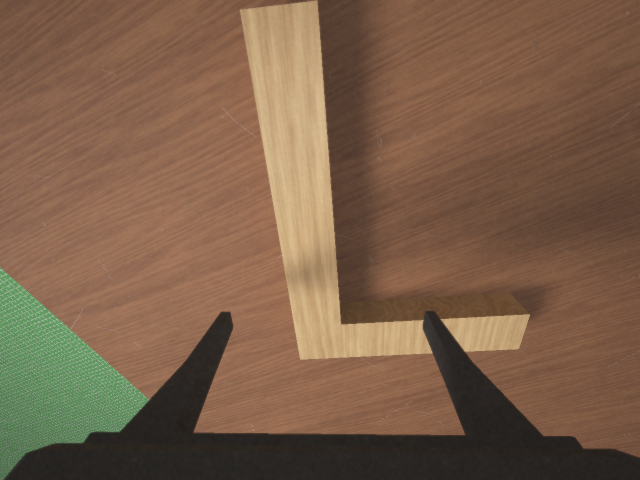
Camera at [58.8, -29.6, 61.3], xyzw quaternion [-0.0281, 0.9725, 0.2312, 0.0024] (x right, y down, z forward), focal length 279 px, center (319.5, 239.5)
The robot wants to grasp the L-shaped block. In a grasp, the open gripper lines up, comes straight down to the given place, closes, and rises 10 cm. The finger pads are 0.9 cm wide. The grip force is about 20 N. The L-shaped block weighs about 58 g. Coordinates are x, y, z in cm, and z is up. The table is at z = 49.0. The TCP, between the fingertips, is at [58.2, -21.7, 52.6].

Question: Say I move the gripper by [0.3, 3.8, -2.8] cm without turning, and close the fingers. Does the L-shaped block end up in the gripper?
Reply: No.

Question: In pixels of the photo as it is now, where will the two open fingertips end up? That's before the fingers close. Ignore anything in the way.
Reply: [247, 334] and [387, 334]

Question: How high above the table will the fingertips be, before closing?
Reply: 0.8 cm

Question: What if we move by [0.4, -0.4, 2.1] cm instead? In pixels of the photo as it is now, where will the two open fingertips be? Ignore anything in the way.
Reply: [199, 351] and [432, 351]

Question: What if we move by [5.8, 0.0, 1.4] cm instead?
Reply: [58, 338] and [273, 338]

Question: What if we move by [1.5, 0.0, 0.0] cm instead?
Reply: [195, 316] and [386, 316]

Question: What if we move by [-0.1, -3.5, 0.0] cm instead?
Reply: [227, 243] and [450, 242]

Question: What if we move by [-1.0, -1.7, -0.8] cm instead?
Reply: [257, 275] and [450, 274]

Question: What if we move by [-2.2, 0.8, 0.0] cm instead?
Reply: [285, 336] and [471, 337]

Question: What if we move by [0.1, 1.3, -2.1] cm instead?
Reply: [245, 308] and [402, 308]
